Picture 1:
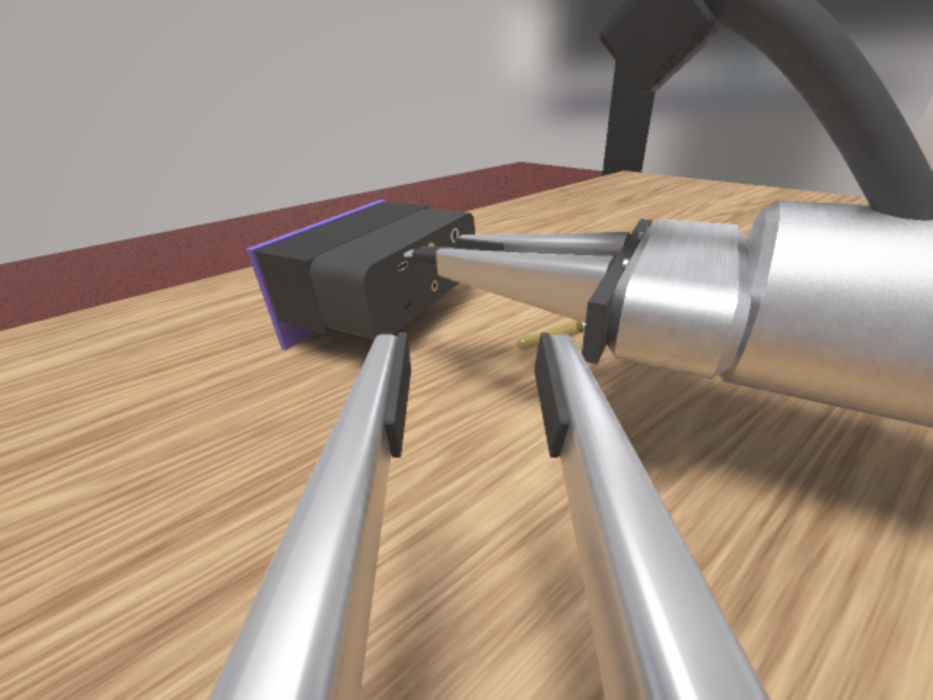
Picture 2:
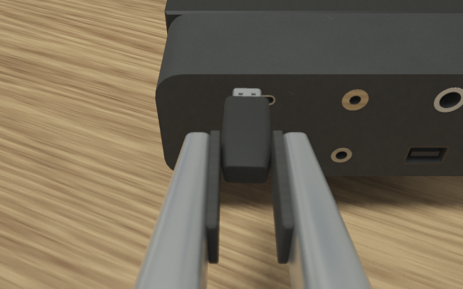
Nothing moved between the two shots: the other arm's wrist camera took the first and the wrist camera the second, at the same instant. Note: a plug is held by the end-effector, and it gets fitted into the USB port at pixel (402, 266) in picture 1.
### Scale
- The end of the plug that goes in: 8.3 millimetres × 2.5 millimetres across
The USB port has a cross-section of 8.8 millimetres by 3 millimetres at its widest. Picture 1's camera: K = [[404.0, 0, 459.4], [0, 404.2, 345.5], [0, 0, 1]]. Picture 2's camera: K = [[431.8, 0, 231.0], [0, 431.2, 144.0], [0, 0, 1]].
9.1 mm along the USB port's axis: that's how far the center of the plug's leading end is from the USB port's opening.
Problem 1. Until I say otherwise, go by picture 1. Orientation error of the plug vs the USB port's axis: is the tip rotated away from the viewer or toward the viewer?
Away
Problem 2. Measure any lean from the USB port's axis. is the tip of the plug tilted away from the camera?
yes
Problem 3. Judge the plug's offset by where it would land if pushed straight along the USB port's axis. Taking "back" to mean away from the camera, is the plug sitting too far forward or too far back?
too far forward
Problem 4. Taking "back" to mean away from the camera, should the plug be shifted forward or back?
back
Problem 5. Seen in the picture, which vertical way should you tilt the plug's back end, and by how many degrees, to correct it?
Down, 4°
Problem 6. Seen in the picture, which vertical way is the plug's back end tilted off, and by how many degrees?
Up, 4°
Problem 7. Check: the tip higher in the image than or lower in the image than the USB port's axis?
Higher
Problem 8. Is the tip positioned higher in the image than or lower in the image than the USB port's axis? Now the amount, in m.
Higher, 0.0073 m
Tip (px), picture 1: (408, 253)
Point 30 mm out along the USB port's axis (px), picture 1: (446, 273)
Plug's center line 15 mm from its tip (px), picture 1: (430, 255)
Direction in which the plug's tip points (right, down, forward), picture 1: [-0.84, -0.16, 0.51]
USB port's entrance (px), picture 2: (260, 100)
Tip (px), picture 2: (247, 91)
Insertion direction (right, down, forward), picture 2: [0.00, -0.69, 0.72]
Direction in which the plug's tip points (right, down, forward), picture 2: [0.04, -0.63, 0.78]
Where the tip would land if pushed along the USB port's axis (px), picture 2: (246, 73)
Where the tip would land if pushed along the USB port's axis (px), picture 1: (395, 251)
